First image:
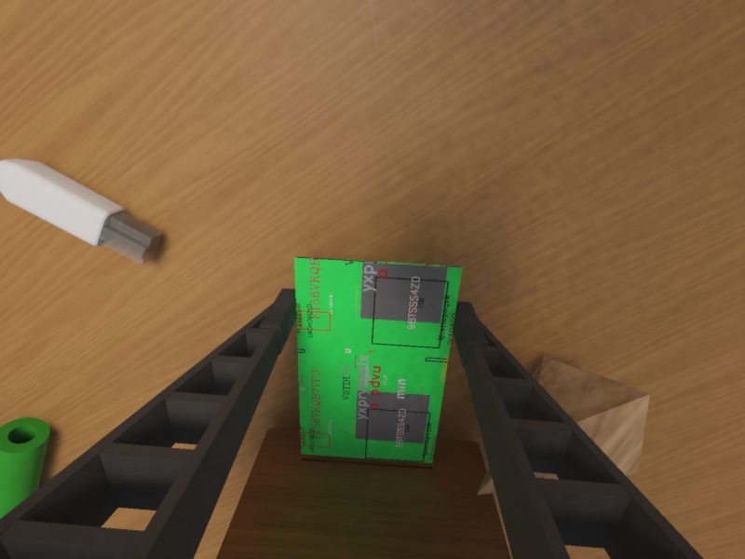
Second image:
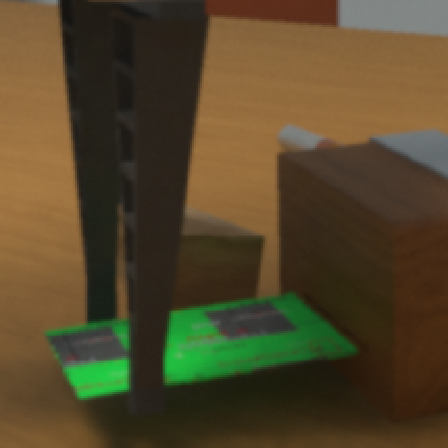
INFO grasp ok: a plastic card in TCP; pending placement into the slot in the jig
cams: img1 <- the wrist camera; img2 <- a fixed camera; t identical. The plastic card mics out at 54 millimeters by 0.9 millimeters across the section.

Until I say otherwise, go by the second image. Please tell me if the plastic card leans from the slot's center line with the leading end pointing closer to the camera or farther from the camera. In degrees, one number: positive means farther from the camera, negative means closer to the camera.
0
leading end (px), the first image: (366, 458)
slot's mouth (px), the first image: (366, 463)
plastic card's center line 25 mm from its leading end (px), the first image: (369, 410)
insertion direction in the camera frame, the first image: [-0.05, 0.92, 0.38]
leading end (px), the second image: (324, 321)
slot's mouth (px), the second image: (333, 319)
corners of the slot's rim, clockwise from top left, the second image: (303, 292), (366, 346), (366, 350), (303, 295)
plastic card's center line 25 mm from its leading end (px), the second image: (251, 332)
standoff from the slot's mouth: 3 mm
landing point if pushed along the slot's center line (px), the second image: (333, 319)
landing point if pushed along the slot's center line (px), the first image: (366, 463)
